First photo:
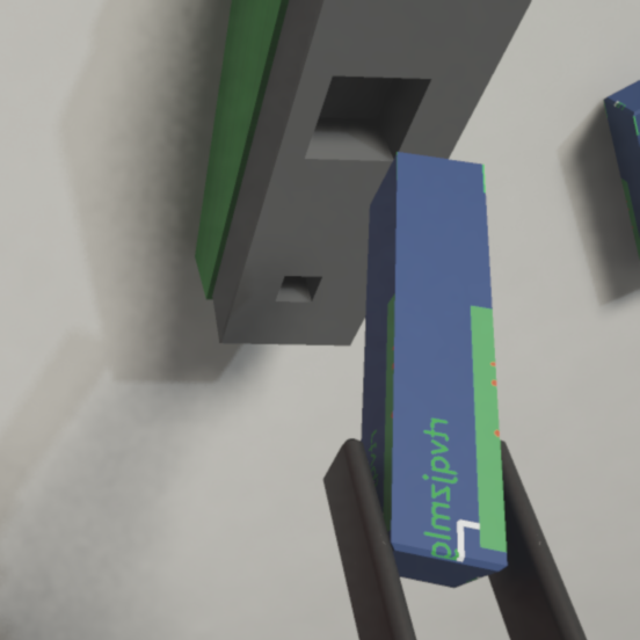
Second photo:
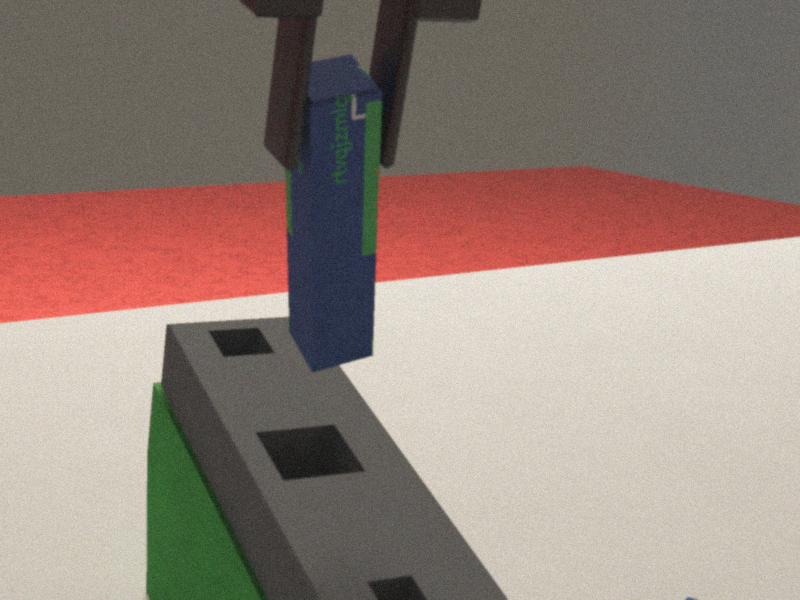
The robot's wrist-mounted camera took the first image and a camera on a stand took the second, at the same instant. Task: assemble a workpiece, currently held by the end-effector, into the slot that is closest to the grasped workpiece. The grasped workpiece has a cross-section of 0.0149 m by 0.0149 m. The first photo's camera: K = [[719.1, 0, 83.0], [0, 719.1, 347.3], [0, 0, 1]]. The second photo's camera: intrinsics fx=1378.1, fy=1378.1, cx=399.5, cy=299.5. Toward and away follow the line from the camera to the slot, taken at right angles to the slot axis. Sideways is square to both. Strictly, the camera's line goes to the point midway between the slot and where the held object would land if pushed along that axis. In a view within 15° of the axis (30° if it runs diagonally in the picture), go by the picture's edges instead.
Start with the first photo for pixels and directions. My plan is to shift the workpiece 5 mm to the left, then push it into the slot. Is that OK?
Not yet. Tilt the workpiece's tail end 16° to the right, pivoting on its tip. Then make that move, and push it straight in.
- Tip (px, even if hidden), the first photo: [423, 182]
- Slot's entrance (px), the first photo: [365, 120]
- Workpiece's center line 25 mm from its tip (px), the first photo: [424, 294]
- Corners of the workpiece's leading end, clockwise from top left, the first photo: [400, 152], [477, 163], [445, 211], [374, 200]
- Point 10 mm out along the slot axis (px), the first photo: [376, 149]
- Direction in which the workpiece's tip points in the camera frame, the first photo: [0.21, -0.87, 0.45]
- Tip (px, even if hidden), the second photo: [330, 346]
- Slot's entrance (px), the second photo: [309, 451]
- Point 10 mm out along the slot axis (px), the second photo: [315, 415]
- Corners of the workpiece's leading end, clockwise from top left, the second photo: [293, 335], [346, 320], [368, 357], [314, 372]
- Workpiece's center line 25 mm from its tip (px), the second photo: [331, 262]
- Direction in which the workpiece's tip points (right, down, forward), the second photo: [-0.04, 0.75, 0.66]
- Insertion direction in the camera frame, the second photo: [-0.15, 0.89, 0.44]
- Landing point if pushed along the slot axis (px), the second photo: [316, 440]
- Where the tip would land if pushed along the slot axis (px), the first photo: [387, 103]
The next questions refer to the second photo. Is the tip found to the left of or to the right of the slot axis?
Right
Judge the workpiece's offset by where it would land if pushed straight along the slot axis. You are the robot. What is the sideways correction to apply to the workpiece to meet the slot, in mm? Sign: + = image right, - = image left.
-1 mm
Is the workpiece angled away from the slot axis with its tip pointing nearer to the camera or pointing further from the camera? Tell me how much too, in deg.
Further, 15°
